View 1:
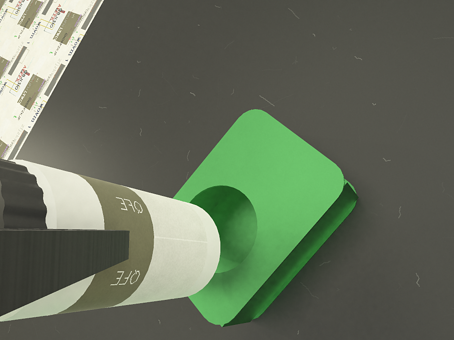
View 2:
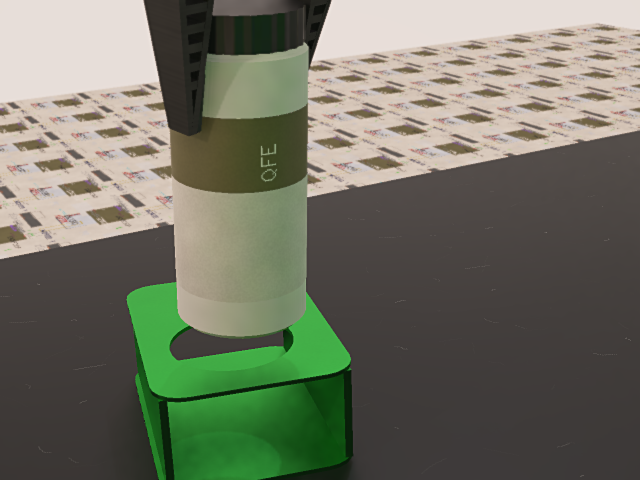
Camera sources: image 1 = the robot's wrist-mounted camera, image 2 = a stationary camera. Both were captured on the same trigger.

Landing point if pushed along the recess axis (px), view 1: [200, 252]
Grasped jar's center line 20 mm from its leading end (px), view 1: [157, 247]
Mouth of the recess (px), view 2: [231, 341]
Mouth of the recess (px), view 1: [216, 227]
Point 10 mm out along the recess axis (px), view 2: [230, 317]
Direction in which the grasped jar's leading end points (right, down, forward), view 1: [0.44, 0.21, 0.87]
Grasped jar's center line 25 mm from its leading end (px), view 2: [241, 247]
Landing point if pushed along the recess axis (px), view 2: [245, 358]
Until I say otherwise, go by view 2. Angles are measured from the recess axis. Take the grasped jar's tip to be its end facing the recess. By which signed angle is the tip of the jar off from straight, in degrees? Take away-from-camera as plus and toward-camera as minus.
+2°
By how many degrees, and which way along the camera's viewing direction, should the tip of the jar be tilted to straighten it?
2° toward the camera
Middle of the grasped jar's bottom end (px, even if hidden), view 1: [181, 248]
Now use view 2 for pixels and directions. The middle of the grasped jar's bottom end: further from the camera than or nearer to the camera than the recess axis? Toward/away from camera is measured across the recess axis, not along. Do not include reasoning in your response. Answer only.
Nearer
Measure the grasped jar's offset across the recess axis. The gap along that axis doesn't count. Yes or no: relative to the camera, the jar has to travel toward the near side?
No
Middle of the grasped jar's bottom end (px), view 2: [242, 311]
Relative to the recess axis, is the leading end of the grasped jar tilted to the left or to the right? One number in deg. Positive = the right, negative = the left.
-2
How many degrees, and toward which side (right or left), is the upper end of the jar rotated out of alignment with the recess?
2° to the right
